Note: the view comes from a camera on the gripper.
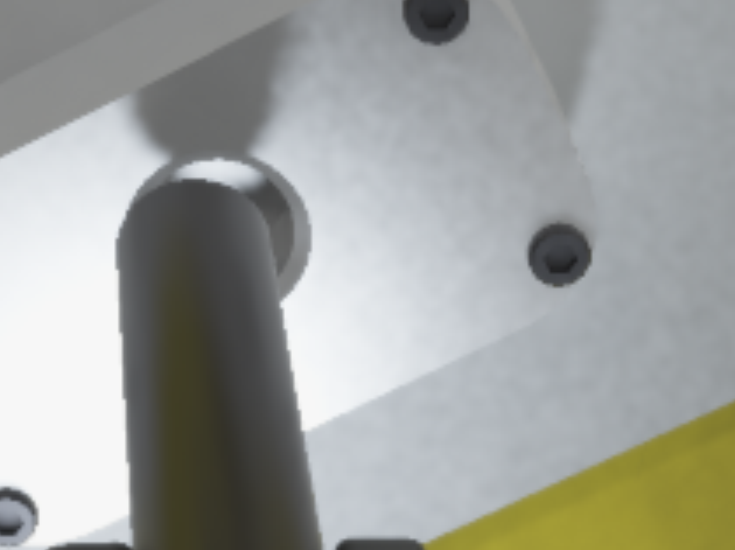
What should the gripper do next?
Swing the held cylinder's tail end 4° to the left and 6° toward the viewer, pivoting on its tip. Move the held cylinder 2 mm to the right and 5 mm away from the viewer. Then slide it straight in.
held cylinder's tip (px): (193, 248)
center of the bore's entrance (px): (217, 239)
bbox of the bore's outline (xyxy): [139, 166, 294, 309]
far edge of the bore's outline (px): (216, 310)
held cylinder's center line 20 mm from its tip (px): (207, 373)
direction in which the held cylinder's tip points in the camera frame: [-0.12, -0.54, 0.83]
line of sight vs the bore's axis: 23°
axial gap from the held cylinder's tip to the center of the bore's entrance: 14 mm
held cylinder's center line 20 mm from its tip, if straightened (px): (191, 350)
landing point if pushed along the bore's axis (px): (194, 188)
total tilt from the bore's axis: 7°
